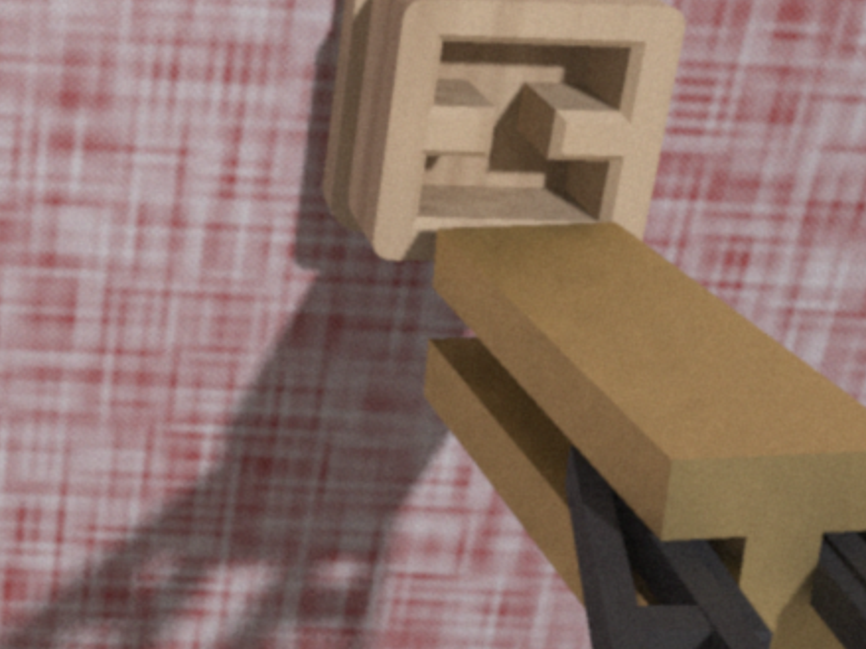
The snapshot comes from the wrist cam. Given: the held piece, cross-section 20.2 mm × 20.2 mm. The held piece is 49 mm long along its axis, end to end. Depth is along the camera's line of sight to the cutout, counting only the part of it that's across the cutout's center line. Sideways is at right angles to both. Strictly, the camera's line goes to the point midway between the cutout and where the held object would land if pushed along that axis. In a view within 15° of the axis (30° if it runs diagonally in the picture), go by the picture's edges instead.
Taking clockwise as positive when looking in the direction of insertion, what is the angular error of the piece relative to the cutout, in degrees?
-2°

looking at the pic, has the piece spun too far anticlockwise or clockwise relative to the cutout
anticlockwise

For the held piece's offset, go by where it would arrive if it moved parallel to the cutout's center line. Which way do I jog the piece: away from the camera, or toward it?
toward

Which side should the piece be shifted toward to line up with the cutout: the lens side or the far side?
the lens side

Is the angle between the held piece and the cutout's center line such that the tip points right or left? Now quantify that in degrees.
Left, 5°

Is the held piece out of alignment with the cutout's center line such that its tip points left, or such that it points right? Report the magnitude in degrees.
Left, 5°

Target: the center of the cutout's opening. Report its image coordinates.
(525,136)

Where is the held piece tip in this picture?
(518,309)

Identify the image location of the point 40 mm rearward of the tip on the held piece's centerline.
(716,506)

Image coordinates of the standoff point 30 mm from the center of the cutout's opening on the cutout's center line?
(646,256)

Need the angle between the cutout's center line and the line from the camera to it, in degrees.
29°

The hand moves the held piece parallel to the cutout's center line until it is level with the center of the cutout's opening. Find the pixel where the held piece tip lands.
(509,297)

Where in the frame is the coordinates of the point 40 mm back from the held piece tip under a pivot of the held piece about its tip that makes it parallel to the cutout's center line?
(685,530)

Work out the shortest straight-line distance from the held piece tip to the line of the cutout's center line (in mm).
19.5 mm
